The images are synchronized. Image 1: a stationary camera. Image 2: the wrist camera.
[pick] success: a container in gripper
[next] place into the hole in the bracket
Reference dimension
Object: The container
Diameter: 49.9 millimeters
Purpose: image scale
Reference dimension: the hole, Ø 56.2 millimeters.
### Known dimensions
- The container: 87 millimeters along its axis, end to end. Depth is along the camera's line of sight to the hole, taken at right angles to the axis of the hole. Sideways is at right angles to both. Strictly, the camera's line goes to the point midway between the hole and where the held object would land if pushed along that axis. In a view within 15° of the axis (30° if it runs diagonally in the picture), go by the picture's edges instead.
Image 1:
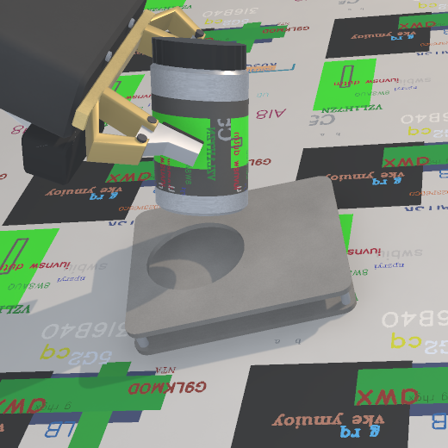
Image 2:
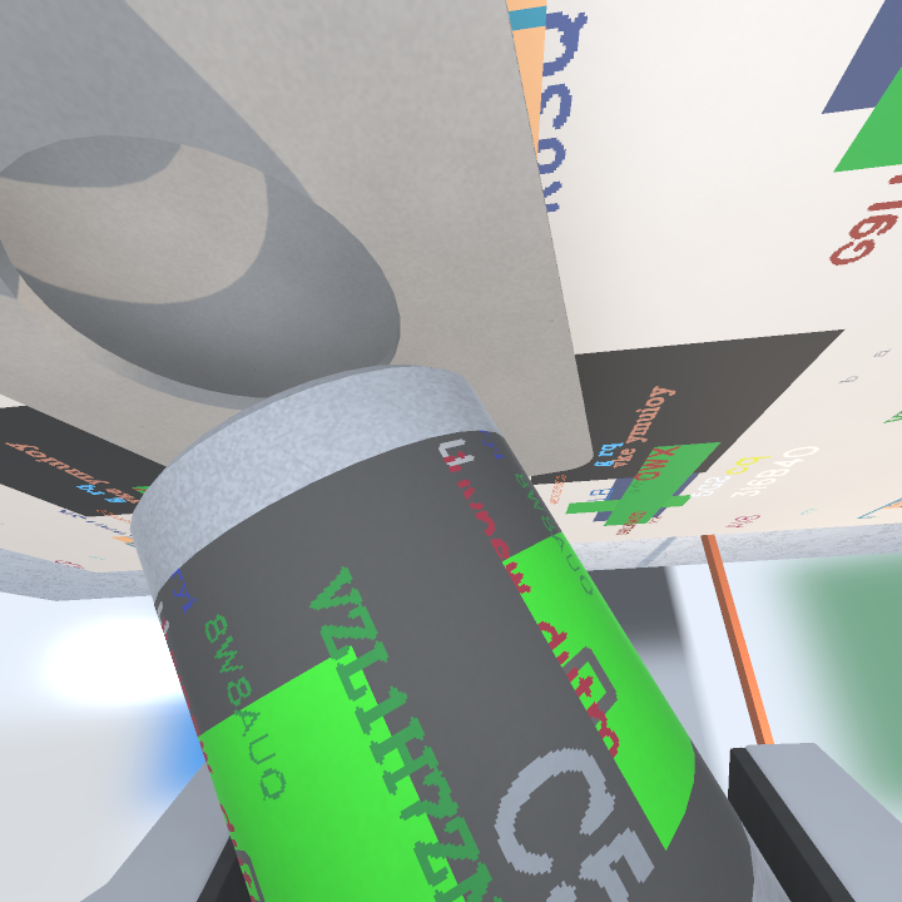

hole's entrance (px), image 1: [195, 254]
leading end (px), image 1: [202, 205]
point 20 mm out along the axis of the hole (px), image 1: [184, 228]
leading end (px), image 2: [322, 464]
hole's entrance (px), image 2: [222, 320]
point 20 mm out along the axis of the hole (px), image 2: [197, 431]
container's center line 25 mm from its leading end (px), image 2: [397, 620]
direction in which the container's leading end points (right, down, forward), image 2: [-0.48, -0.83, 0.28]
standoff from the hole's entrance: 23.0 mm
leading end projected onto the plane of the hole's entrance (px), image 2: [333, 341]
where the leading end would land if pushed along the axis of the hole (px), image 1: [214, 236]
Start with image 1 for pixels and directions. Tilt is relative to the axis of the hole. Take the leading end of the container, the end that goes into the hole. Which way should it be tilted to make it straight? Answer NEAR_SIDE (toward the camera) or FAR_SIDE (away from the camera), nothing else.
FAR_SIDE
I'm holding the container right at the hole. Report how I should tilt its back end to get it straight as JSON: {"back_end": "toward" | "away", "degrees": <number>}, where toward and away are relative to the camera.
{"back_end": "toward", "degrees": 19.5}
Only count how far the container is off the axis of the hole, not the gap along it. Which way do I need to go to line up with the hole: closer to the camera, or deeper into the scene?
Closer to the camera.
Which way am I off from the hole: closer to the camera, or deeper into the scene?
Deeper into the scene.
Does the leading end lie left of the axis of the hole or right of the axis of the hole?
right
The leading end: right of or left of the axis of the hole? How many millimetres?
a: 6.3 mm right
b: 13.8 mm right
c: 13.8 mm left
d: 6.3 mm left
b
